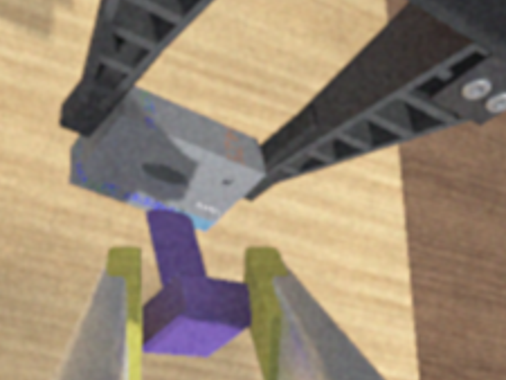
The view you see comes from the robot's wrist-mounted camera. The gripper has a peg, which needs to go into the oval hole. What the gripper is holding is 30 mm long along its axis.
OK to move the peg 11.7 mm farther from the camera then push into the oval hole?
Not yet. Swing the peg's back end 8 degrees left and 7 degrees closer to the camera, pivoting on its tip. Then make that move, and guide it straight in.

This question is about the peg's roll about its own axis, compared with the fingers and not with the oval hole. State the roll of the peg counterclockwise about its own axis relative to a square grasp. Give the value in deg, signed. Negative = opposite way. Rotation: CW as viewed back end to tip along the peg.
-32

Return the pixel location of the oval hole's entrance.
(164, 175)

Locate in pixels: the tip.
(169, 216)

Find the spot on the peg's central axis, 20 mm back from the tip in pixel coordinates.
(188, 294)

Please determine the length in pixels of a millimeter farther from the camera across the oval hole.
2.6

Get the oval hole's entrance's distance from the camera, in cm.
18.3 cm

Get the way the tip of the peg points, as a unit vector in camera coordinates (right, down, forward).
[-0.19, -0.81, 0.56]

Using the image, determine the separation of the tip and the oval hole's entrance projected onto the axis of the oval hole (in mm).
23.3

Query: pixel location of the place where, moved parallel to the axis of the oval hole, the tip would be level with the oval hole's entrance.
(162, 143)
